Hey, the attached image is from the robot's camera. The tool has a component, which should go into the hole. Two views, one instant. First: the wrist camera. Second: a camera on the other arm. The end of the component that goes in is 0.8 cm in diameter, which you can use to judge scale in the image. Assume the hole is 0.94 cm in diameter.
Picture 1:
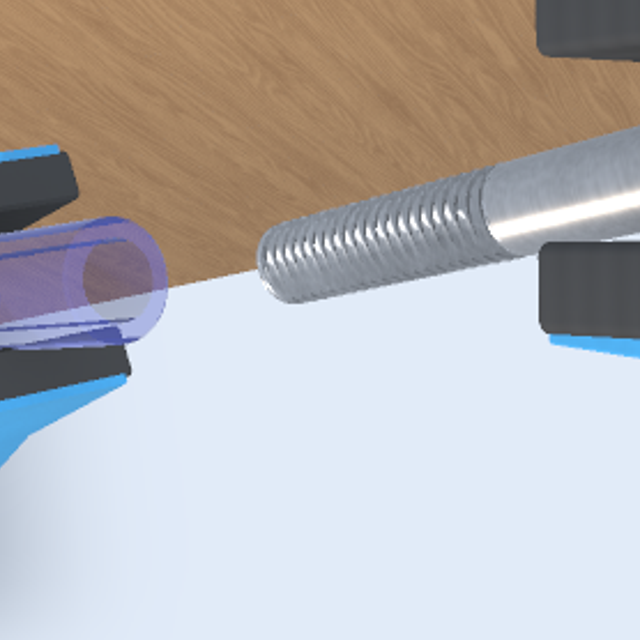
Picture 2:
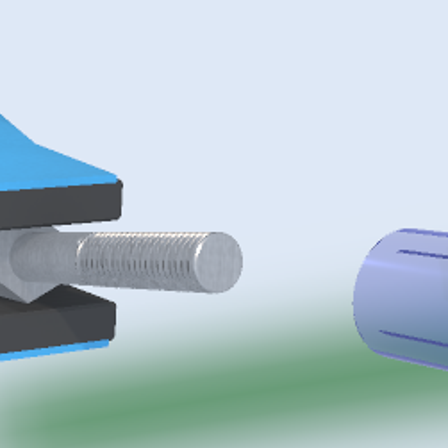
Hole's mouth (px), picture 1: (118, 280)
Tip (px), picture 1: (287, 264)
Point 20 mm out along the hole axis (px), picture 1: (239, 267)
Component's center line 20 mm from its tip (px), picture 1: (448, 225)
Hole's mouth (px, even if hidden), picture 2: (399, 293)
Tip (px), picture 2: (219, 262)
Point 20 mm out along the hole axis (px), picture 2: (274, 272)
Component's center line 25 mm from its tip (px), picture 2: (107, 259)
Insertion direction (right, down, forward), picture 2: [0.45, 0.19, -0.87]
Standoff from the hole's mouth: 28.5 mm
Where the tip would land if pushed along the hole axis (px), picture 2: (389, 291)
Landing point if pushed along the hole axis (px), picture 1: (107, 283)
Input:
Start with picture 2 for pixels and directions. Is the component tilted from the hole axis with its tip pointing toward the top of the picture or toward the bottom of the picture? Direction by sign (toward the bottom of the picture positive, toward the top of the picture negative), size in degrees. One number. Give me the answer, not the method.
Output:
-5
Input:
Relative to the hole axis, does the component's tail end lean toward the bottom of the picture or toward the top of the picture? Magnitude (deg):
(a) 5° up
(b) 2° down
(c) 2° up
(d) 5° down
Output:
d
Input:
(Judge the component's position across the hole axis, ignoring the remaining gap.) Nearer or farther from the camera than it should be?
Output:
nearer
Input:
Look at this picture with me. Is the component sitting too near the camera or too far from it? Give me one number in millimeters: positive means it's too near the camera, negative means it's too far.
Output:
+1.5 mm
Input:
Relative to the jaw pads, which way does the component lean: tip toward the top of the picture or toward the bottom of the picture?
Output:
Up
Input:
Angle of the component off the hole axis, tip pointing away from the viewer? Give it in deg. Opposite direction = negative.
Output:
-1
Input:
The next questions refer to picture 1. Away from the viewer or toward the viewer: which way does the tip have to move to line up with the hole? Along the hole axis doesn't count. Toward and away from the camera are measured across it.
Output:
Away
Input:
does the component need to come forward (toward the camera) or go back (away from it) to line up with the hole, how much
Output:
back, 1.5 mm
